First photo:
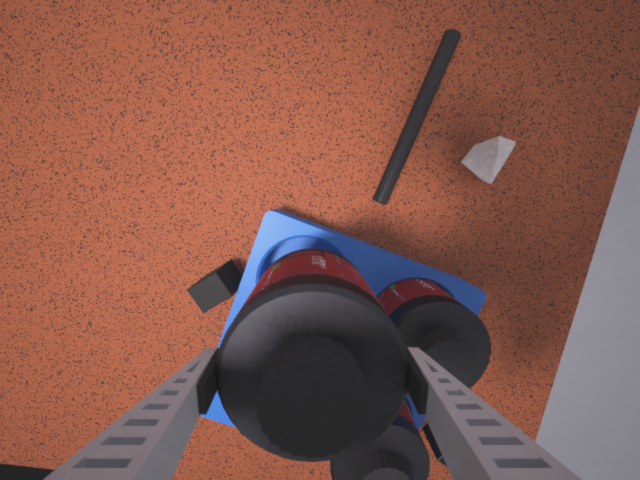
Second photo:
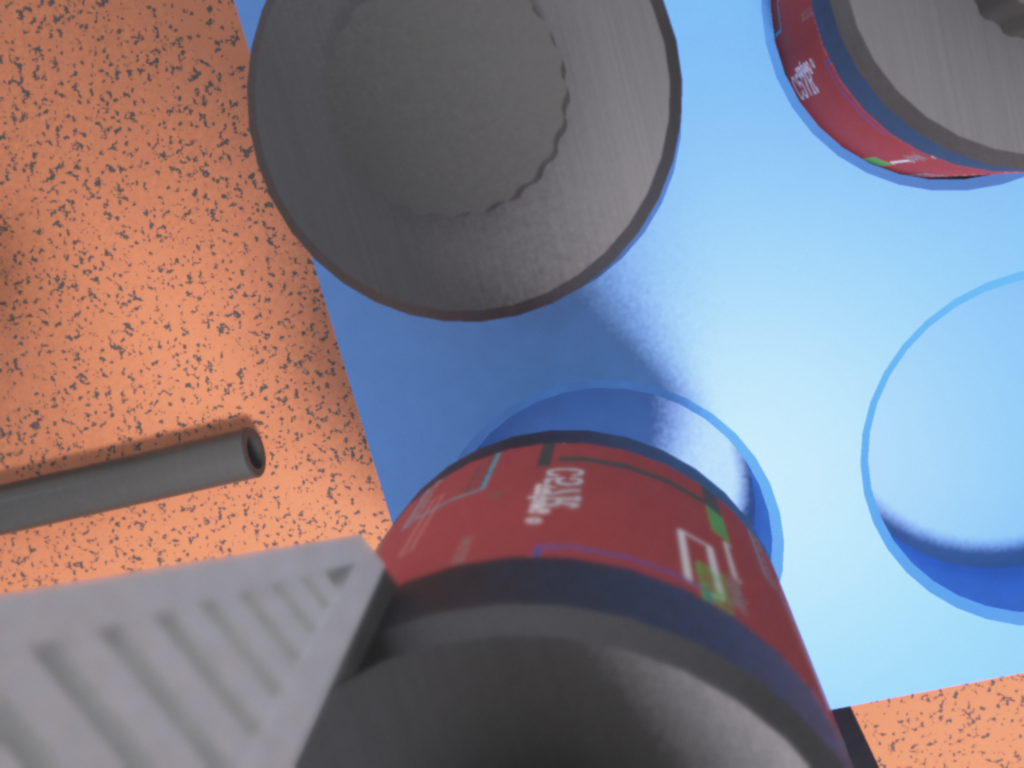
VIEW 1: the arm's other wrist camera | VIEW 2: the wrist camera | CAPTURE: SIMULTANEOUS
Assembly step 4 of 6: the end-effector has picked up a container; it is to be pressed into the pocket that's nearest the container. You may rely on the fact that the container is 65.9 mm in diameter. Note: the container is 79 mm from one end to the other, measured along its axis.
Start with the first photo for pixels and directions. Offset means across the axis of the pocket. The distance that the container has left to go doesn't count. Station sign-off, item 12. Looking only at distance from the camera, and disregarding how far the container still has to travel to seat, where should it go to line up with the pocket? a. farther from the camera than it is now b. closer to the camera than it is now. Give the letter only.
a
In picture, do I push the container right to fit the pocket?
No
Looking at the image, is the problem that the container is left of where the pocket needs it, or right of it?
It's right of it.
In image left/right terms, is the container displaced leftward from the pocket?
No
